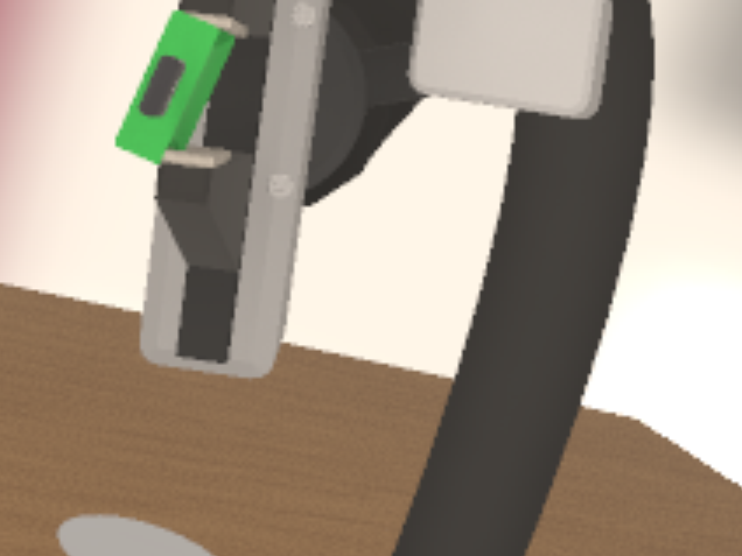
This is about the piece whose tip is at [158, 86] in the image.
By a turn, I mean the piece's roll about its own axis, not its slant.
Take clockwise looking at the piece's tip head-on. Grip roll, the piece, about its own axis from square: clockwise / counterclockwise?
clockwise
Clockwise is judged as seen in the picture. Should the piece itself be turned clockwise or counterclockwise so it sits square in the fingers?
counterclockwise
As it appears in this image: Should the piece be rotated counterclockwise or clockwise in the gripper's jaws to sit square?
counterclockwise
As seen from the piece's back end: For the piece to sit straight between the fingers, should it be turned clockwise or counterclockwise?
clockwise
